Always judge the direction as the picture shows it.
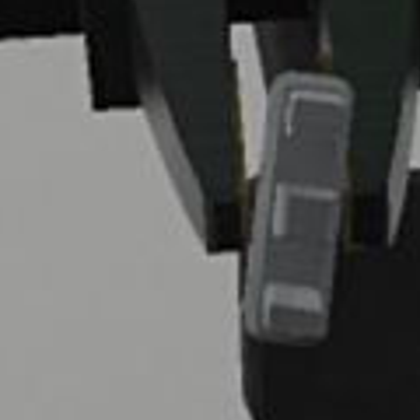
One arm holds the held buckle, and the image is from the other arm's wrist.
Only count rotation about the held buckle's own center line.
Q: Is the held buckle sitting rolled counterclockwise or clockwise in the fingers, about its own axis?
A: clockwise
